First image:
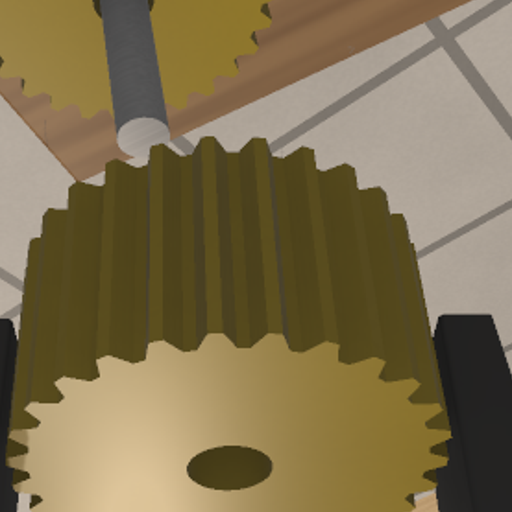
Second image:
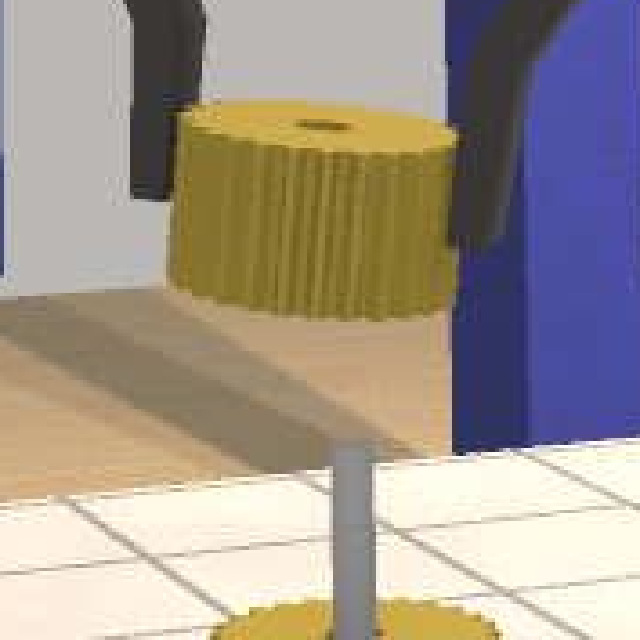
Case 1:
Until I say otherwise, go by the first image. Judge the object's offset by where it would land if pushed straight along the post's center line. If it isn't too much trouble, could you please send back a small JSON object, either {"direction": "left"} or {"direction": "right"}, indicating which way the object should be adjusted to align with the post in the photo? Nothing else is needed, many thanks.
{"direction": "left"}

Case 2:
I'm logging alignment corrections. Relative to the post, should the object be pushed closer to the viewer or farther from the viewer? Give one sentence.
It should be pushed closer to the viewer.

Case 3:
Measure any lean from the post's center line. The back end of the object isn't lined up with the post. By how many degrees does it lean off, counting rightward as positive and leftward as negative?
-6°

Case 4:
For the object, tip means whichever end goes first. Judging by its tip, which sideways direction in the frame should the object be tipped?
Left
